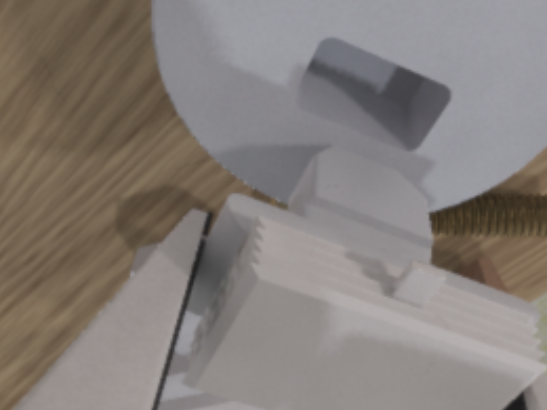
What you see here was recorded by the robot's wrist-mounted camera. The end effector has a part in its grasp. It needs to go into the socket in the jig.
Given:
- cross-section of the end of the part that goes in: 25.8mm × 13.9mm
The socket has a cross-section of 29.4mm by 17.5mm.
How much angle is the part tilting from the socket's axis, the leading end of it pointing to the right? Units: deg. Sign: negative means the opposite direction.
0

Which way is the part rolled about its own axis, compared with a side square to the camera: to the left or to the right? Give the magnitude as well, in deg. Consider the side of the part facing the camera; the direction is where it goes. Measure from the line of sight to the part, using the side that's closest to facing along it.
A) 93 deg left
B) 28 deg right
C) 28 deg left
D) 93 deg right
B

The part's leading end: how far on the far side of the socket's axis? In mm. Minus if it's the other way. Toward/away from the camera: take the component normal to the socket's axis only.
18

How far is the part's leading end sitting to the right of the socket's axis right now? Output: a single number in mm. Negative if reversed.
-4

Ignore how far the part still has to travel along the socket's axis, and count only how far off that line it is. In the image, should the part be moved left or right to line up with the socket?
Right

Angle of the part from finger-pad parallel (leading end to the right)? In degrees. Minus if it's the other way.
-2

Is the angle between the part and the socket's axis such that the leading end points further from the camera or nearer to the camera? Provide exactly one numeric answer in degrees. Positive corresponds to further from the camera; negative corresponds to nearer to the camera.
0
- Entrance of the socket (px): (372, 97)
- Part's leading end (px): (356, 172)
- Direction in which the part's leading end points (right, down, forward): [0.01, -0.61, 0.79]

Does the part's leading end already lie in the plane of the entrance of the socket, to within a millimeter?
Yes
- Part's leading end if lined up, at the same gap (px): (372, 98)
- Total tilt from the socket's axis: 0 deg
